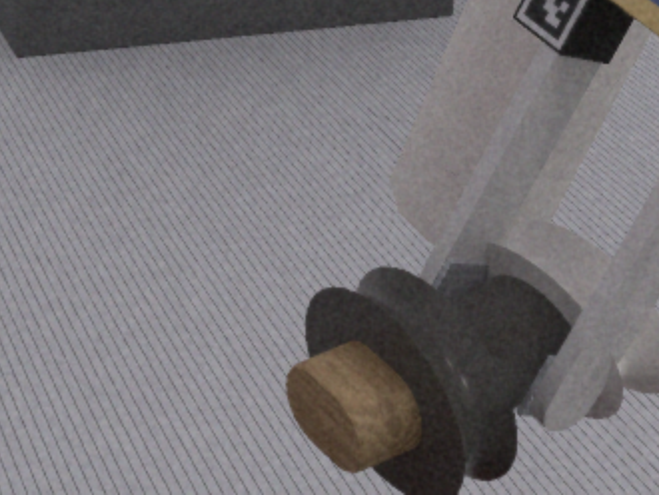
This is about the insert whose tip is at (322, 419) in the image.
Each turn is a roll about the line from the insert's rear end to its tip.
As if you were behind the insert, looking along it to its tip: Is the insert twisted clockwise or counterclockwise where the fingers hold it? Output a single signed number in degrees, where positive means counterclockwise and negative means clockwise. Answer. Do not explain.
-5.5

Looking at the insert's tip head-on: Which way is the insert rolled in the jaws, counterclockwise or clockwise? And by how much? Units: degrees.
5.5 deg counterclockwise

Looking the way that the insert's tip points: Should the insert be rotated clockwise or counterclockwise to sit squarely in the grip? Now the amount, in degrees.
5.5 deg counterclockwise
